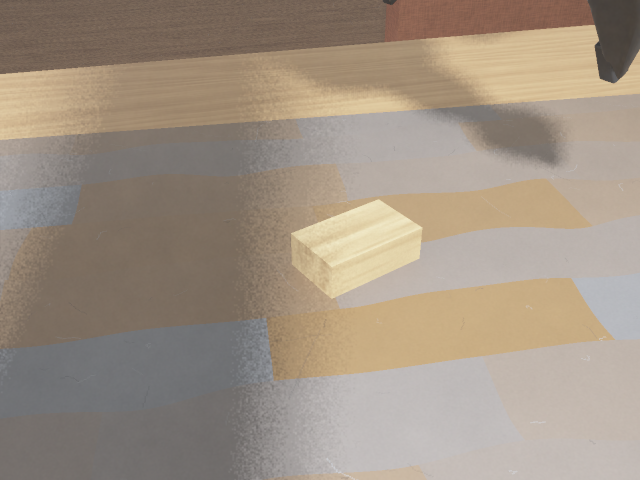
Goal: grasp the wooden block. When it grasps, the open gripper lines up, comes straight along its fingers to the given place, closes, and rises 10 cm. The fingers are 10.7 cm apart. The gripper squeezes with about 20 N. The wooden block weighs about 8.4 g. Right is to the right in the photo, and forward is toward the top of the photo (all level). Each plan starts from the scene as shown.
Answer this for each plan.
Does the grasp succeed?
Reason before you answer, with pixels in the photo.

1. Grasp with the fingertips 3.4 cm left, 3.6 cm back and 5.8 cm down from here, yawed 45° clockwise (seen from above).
Open fingertips: [381, 294] and [410, 148]
Their height above the table: 1.1 cm
Way in: clear.
The fingers overlap it by 0.4 cm from their tips.
They meet a corner or a slope.
That's too steep for friction to hold.
Answer: No

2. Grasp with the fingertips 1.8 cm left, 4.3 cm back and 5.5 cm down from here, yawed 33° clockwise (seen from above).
Open fingertips: [421, 149] and [473, 305]
Their height above the table: 1.4 cm
Way in: clear.
Between the pads: nothing. They close 0.6 cm to the side of it.
Answer: No

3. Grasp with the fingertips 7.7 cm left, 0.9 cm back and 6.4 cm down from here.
Open fingertips: [231, 143] and [366, 249]
Their height above the table: 0.5 cm
Way in: a finger hits the wooden block at [349, 237].
Answer: No

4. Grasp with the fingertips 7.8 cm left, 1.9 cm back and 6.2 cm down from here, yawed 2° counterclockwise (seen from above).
Open fingertips: [222, 149] and [369, 257]
Their height above the table: 0.7 cm
Way in: a finger hits the wooden block at [360, 255].
Answer: No

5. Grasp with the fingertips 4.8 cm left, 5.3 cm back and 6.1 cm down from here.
Open fingertips: [288, 181] and [467, 320]
Their height above the table: 0.8 cm
Way in: clear.
The fingers overlap it by 0.8 cm from their tips.
Width at the pads: 2.4 cm
Once gripped, the pads press on it head-on.
Weight: about 8.4 g
Center of mass: [356, 246]
The pads can hold that.
Answer: Yes

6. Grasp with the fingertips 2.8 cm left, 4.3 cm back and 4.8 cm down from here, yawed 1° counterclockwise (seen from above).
Open fingertips: [332, 144] and [529, 267]
Their height above the table: 2.1 cm
Way in: clear.
Between the pads: nothing. They close 1.2 cm to the side of it.
Answer: No
